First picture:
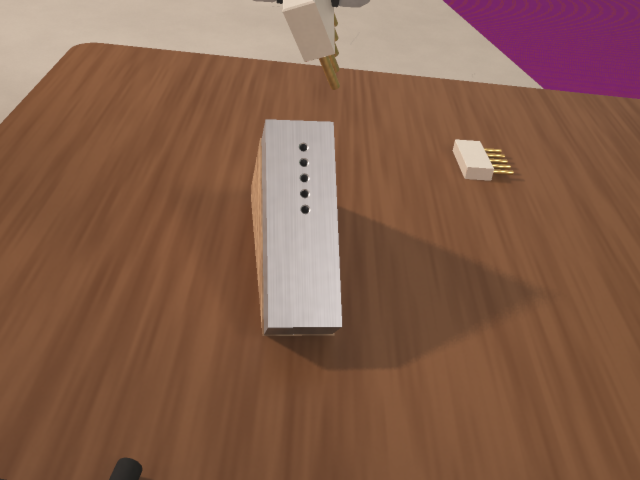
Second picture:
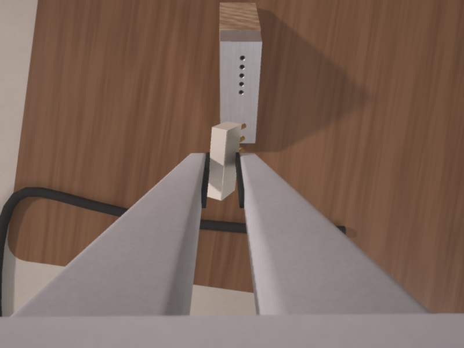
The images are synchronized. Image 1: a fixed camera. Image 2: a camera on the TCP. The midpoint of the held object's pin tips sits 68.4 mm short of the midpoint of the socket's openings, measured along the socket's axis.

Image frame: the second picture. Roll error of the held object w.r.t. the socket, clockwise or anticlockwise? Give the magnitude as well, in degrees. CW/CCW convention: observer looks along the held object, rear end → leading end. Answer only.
0°

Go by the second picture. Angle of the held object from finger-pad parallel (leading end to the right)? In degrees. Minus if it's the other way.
26

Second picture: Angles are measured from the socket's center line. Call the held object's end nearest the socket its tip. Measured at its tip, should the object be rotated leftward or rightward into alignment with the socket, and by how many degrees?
Leftward, 24°

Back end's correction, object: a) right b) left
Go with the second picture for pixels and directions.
a

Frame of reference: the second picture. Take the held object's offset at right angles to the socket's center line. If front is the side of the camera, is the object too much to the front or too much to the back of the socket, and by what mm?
Too much to the front, 2.7 mm.

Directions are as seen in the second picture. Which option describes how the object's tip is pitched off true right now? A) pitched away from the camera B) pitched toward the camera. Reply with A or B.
A

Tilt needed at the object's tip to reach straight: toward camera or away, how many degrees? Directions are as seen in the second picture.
Toward, 25°
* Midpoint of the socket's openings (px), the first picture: (304,177)
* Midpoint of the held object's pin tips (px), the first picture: (334,54)
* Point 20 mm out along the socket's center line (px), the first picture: (314,152)
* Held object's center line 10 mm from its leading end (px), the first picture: (319,16)
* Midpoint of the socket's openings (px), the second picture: (241,75)
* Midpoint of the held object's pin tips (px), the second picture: (241,150)
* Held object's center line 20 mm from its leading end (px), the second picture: (219,163)
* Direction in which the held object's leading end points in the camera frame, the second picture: [0.42, -0.28, 0.86]
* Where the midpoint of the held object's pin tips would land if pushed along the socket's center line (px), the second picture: (236,71)
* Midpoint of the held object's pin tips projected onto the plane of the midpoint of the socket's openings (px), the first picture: (294,170)
